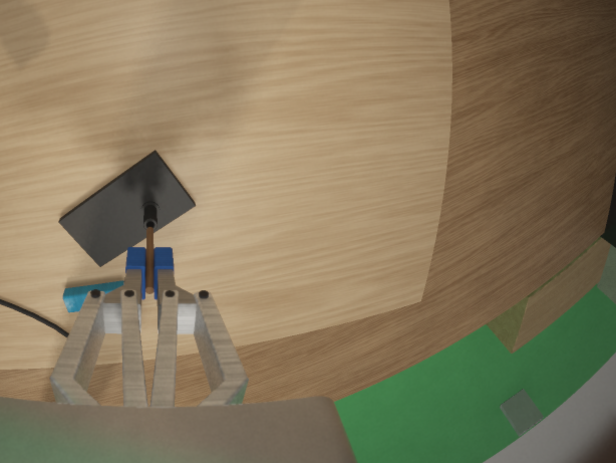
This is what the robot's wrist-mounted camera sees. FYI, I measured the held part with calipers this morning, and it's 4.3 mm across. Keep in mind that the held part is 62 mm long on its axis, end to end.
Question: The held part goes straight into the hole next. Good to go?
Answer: Yes. It's lined up and straight, so slide it straight in.

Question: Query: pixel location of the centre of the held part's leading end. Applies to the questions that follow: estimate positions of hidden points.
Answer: x=150, y=229

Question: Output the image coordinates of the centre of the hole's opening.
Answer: x=150, y=225

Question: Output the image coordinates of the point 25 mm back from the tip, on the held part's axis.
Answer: x=149, y=250

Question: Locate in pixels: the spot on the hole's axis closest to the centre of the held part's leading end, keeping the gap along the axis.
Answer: x=150, y=229

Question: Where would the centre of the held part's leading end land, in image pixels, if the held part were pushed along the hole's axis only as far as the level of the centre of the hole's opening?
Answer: x=150, y=225
